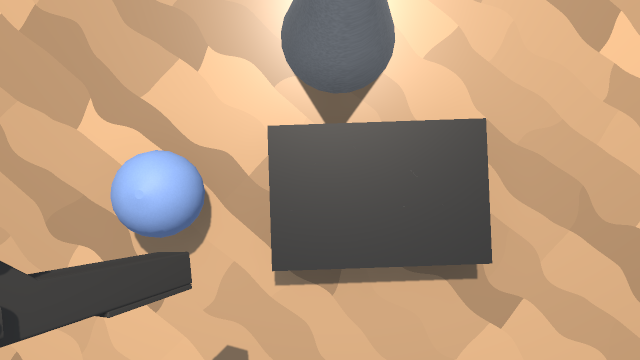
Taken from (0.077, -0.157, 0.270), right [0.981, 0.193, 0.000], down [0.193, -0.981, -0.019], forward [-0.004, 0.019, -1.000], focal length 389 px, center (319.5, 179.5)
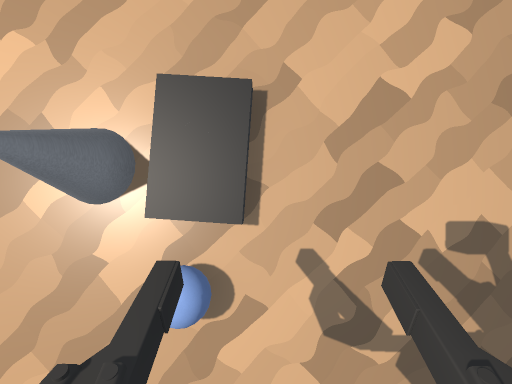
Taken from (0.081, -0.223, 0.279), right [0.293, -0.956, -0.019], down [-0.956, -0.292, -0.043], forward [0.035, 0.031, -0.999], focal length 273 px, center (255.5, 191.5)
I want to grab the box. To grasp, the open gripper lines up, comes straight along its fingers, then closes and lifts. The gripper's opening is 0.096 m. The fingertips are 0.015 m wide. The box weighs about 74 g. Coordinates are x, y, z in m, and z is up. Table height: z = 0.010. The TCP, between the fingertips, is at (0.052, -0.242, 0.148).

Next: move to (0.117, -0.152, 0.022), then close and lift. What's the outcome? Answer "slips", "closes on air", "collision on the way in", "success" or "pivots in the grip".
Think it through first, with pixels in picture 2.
Open fingertips: (150, 146) and (250, 145)
Their height above the table: 0.012 m
Way in: clear.
The fingers overlap it by 0.019 m from their tips.
Width at the pads: 0.088 m
Once gripped, the pads press on it head-on.
Weight: about 74 g
Center of mass: (201, 150)
The pads can hold that.
Answer: success
